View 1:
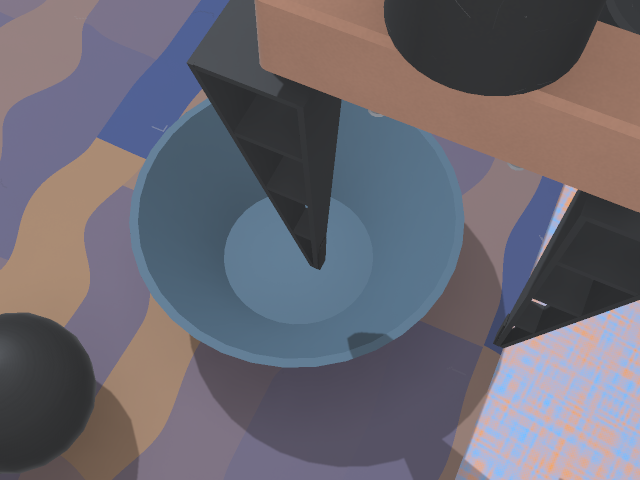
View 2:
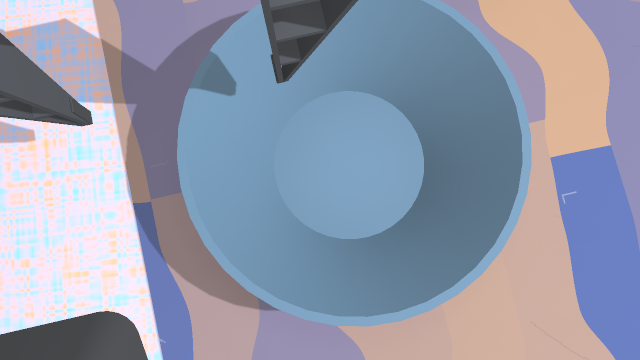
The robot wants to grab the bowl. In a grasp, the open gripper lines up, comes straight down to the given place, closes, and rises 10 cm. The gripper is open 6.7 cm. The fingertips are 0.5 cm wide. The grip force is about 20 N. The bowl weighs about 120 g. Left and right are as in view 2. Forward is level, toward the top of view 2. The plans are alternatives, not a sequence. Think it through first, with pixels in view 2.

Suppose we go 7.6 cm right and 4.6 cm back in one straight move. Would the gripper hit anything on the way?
Path of the gripper's tip: (184, 97) to (397, 225)
Height above the table: 6.5 cm to 6.5 cm
Nothing is in the way.
Answer: No

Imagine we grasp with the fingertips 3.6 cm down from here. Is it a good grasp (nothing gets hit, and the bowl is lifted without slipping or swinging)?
Open fingertips: (123, 138) and (281, 103)
Their height above the table: 2.9 cm
Way in: clear.
The fingers overlap it by 1.8 cm from their tips.
Width at the pads: 1.9 cm
Once gripped, the pads press on it about 30° from head-on.
Weight: about 120 g
Center of mass: (350, 157), 6.1 cm horizontally from the middle of where it's gripped
That's more twist than the pads can resist.
Answer: No
